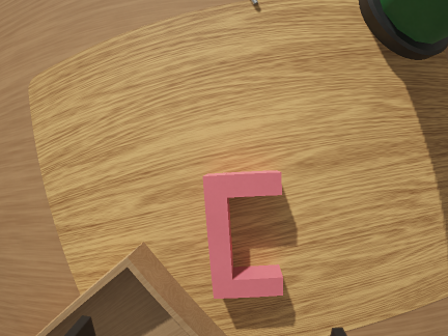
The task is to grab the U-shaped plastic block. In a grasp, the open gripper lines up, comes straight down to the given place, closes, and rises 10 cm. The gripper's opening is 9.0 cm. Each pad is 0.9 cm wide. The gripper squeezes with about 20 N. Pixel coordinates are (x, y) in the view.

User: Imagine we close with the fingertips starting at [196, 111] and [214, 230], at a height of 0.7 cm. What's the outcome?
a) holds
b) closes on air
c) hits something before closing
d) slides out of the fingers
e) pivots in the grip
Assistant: c
